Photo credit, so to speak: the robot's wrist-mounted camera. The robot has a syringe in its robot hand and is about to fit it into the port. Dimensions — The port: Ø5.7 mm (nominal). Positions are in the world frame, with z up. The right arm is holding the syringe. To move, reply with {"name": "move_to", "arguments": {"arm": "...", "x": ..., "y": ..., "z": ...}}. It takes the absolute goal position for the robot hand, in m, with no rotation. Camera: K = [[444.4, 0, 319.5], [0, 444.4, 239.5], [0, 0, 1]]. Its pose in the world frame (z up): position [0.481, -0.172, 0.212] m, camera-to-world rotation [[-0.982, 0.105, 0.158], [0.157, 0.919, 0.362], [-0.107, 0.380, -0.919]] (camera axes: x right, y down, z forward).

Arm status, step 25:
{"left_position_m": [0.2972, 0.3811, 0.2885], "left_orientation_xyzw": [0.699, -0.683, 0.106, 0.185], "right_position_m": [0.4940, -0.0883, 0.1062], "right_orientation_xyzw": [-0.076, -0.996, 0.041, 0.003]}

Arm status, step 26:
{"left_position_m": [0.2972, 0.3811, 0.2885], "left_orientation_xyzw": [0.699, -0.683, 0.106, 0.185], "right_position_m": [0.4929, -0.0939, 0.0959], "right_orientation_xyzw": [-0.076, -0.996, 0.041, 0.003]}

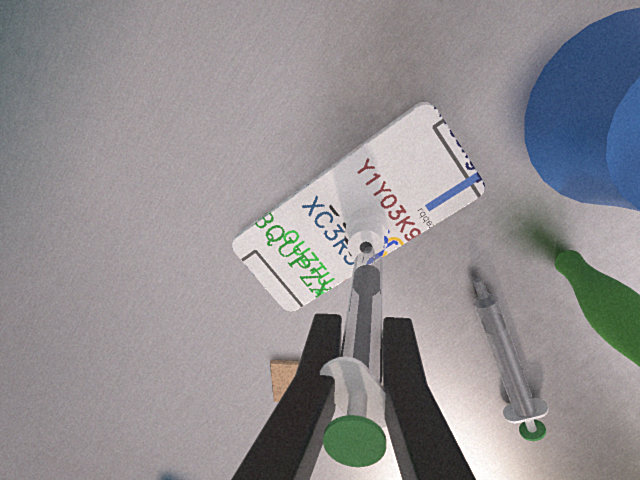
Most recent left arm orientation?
[0.699, -0.683, 0.106, 0.185]

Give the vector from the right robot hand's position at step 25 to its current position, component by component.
[-0.0011, -0.0056, -0.0103]
